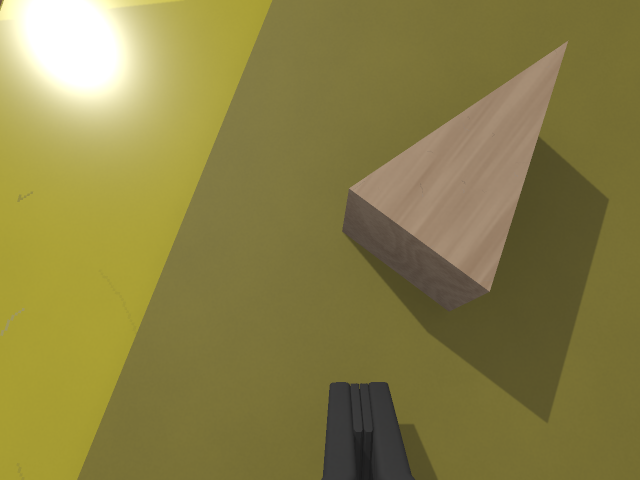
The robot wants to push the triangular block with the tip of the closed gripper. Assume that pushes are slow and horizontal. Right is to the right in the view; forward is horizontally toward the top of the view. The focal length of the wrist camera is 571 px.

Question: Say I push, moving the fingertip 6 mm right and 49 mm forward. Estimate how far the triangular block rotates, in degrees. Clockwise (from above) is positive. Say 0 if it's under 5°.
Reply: 22

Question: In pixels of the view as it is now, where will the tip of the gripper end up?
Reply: (375, 229)

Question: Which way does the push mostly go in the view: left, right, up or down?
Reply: up

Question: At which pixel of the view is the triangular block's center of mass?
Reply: (451, 195)

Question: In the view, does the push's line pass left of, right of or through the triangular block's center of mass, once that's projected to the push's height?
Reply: Left of it

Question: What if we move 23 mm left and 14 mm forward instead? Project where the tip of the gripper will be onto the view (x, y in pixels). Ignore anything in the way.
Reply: (270, 356)

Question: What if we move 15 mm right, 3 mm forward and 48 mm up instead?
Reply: (458, 410)

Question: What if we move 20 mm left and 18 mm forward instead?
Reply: (280, 340)
